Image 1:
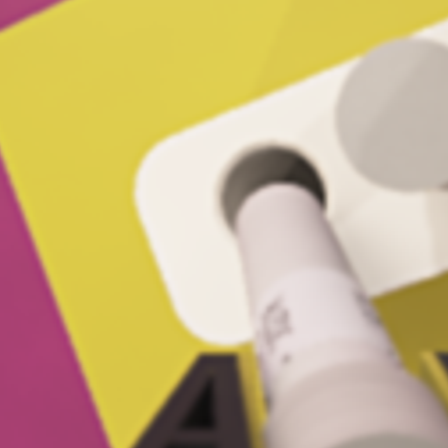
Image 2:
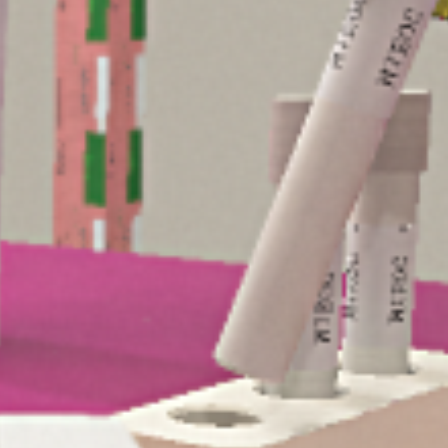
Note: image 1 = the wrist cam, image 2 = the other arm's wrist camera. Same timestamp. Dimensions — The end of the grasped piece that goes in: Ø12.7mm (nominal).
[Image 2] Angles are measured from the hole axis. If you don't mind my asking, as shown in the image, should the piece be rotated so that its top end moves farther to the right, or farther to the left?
Its top end should move 19.1° farther to the left.

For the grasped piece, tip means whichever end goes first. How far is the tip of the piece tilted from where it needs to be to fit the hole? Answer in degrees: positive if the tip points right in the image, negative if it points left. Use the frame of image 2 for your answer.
-19.1°
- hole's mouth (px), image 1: [271, 201]
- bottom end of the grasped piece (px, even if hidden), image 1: [281, 228]
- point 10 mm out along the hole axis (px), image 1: [255, 203]
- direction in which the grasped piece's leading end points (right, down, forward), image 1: [0.00, -0.29, 0.96]
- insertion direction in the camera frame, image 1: [0.29, -0.12, 0.95]
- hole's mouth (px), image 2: [218, 415]
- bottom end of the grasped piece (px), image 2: [246, 372]
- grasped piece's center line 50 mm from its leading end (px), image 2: [357, 93]
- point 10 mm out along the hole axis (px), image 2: [220, 358]
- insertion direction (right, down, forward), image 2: [0.01, 0.97, 0.23]
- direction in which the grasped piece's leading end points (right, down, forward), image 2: [-0.32, 0.92, 0.24]
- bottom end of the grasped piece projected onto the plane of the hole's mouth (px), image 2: [245, 417]
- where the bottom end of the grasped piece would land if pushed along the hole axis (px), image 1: [293, 225]

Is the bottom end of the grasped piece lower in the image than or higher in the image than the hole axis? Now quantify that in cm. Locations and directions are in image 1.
lower, 0.34 cm

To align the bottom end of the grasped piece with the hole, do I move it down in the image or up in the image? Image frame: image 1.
up
